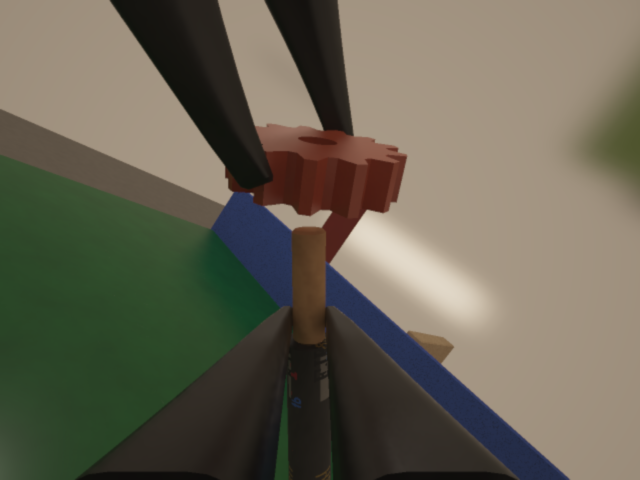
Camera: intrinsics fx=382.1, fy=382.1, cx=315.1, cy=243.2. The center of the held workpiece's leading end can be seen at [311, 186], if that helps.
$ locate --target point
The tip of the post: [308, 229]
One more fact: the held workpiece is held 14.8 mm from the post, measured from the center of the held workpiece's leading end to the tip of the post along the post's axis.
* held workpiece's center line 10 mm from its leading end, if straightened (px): [311, 154]
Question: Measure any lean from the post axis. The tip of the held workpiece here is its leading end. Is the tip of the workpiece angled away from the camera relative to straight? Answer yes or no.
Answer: yes
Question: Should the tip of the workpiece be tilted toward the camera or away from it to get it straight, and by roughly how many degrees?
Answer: Toward the camera, 12°
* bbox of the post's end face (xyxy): [294, 226, 322, 231]
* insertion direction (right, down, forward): [0.00, 0.97, 0.22]
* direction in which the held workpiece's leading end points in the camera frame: [-0.13, 0.90, 0.42]
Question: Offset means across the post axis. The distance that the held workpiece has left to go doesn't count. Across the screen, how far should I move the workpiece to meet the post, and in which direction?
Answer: 1.1 mm to the left
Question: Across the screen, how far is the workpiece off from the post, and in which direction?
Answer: 1.1 mm to the right
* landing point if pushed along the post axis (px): [311, 230]
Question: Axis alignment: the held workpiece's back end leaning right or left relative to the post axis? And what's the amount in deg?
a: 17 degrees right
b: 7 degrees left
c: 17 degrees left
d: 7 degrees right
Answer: d
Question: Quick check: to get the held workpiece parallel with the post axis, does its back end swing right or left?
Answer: left
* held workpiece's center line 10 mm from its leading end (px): [315, 155]
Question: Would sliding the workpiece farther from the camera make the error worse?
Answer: No
